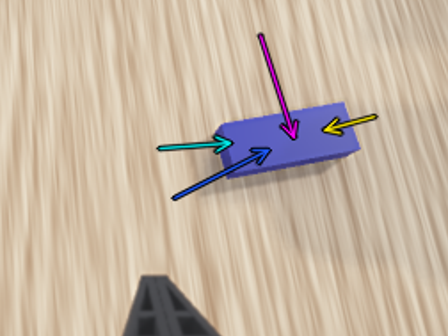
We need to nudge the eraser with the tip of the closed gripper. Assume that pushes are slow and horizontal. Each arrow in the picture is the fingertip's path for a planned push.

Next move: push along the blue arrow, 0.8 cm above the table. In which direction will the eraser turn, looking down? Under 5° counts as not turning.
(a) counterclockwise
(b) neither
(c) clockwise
b
